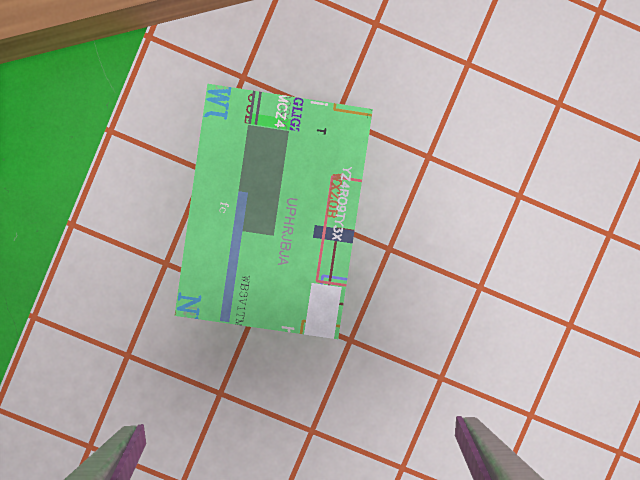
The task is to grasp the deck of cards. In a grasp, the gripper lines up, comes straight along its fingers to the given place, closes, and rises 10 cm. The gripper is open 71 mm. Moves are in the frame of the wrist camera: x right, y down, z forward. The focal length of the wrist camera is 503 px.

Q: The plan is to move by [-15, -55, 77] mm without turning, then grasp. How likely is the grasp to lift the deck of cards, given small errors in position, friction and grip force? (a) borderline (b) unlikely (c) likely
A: c

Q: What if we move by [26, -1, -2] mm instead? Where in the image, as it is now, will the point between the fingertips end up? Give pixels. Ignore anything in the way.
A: [416, 427]

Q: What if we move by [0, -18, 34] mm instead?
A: [305, 327]

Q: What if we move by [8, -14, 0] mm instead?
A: [335, 368]

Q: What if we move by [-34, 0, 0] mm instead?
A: [154, 429]

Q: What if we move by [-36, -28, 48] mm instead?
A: [195, 288]
